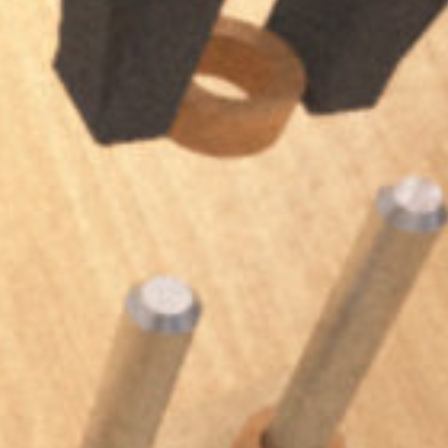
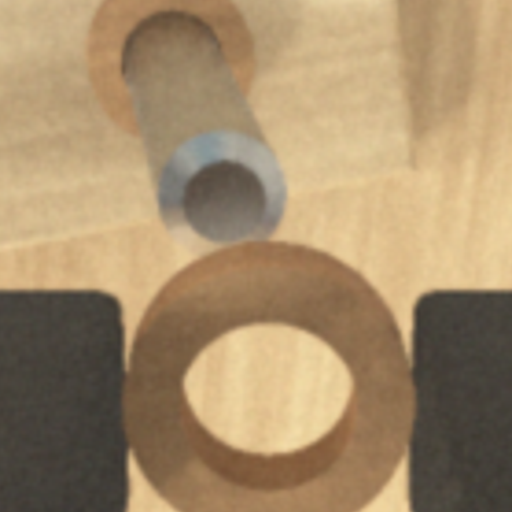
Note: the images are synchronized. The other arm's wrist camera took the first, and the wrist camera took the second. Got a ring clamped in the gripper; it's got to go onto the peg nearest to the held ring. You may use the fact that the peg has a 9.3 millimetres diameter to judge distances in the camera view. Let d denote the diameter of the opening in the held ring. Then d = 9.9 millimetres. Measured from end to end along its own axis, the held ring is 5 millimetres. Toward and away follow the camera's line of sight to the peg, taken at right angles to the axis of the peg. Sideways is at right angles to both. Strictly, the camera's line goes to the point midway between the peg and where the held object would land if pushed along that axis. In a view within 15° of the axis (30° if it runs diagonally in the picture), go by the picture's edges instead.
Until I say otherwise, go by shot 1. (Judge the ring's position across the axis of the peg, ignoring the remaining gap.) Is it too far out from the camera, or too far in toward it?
Too far out from the camera, 2.7 mm.
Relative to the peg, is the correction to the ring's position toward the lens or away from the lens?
Toward the lens
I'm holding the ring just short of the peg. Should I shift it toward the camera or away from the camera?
I should shift it toward the camera.
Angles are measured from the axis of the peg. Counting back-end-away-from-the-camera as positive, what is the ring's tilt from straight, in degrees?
4 degrees
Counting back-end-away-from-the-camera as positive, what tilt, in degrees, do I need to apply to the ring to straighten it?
-4 degrees
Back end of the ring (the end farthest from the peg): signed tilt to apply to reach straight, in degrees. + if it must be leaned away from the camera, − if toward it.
-4°
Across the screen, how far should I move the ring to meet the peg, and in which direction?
2.0 mm to the right
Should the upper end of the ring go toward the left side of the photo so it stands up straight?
Yes
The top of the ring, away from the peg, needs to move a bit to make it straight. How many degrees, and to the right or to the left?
5° to the left
